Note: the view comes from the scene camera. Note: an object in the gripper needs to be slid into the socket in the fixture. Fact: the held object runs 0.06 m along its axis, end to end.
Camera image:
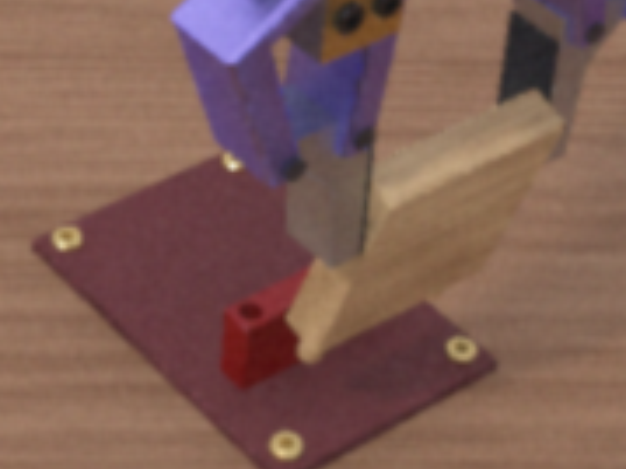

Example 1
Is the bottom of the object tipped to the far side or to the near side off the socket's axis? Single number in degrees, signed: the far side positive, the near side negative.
12.3
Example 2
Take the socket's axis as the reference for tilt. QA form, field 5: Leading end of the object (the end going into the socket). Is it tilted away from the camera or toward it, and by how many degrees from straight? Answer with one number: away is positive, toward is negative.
12.3°
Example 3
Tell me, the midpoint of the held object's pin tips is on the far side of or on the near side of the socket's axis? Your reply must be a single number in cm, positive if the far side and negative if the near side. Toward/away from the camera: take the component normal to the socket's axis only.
-1.10
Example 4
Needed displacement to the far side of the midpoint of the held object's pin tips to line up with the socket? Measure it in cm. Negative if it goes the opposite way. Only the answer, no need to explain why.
1.10
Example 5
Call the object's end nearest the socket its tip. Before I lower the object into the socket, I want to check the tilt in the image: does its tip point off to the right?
No
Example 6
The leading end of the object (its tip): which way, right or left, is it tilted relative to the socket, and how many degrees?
Left, 12.4°
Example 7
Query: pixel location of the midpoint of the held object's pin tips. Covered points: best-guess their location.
(369, 323)
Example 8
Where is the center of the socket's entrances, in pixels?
(311, 281)
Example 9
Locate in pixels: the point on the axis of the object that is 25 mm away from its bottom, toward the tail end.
(407, 253)
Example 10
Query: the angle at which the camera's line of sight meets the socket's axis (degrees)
47.9
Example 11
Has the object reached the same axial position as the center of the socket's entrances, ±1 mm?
yes
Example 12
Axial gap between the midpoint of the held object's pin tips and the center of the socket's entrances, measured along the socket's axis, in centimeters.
0.08 cm
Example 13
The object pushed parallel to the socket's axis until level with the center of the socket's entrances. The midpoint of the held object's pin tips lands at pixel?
(369, 326)
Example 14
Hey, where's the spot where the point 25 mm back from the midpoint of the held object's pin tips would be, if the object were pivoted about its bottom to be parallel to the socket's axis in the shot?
(381, 227)
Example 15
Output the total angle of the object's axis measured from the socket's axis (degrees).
17.4
